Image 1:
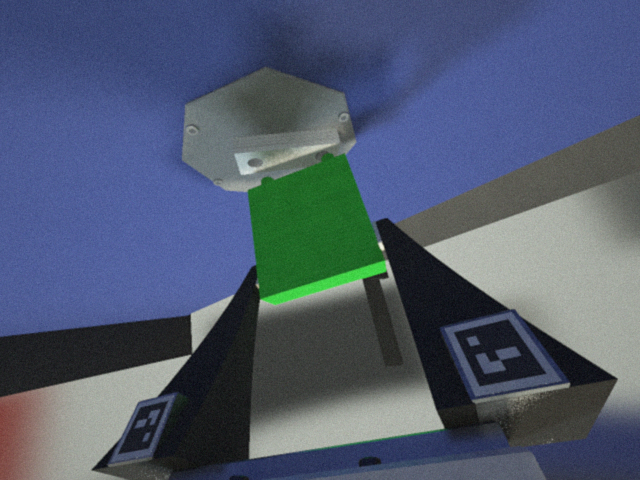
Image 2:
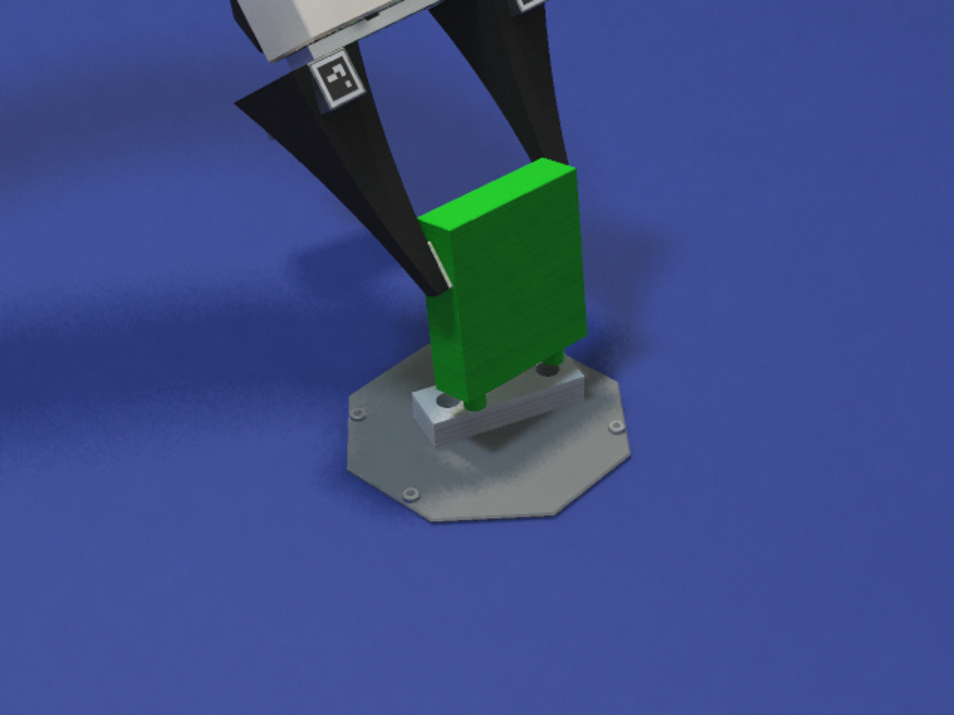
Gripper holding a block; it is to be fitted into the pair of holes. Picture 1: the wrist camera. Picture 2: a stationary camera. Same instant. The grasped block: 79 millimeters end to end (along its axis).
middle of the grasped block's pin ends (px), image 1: (296, 169)
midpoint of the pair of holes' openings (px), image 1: (289, 159)
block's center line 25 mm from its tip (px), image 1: (304, 200)
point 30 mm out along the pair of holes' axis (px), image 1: (297, 201)
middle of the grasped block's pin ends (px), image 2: (515, 383)
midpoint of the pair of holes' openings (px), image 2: (498, 384)
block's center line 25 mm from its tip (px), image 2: (510, 325)
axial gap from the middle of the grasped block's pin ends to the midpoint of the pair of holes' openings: 3.5 mm
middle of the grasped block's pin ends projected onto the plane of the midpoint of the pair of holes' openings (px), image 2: (515, 390)
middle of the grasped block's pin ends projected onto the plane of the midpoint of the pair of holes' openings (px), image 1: (295, 164)

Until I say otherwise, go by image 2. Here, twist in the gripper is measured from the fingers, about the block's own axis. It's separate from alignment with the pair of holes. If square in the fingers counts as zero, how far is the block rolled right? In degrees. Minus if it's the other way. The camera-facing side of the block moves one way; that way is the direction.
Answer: -6

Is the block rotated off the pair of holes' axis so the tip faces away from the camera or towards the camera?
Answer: towards

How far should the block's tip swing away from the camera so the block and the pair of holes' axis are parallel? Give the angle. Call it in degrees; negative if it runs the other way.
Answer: +8

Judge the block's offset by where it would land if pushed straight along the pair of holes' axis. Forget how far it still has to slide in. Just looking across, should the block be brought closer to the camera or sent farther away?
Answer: farther away

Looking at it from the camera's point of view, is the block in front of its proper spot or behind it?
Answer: front

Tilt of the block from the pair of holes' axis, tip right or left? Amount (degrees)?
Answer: 3° right

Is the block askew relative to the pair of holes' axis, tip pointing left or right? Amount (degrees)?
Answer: 3° right

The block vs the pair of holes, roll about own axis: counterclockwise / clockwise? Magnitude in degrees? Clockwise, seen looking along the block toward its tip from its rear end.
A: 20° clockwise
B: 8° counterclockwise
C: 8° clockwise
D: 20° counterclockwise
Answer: D

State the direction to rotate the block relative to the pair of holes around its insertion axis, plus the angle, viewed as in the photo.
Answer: clockwise, 20°

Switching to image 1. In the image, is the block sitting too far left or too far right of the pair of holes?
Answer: Right

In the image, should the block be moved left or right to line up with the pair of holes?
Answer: Left
